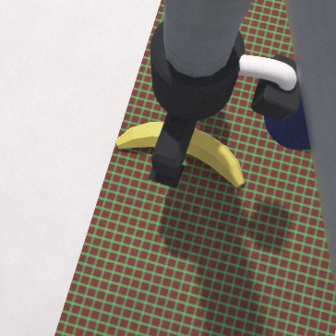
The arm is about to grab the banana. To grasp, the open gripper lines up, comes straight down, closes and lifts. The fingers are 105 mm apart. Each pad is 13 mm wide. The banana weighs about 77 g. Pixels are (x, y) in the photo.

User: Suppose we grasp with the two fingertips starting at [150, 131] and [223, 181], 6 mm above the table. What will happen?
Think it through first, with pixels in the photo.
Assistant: Way in: a finger hits the banana at [150, 123].
Answer: A finger hits the banana on the way in.
